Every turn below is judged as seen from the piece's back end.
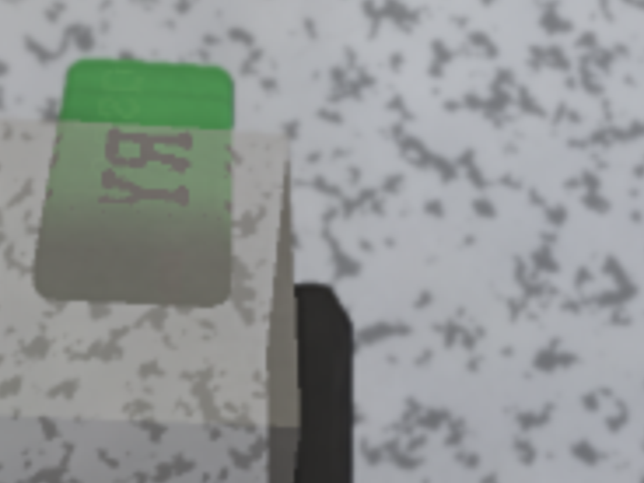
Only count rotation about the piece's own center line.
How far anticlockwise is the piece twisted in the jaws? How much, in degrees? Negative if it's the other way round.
-5.9
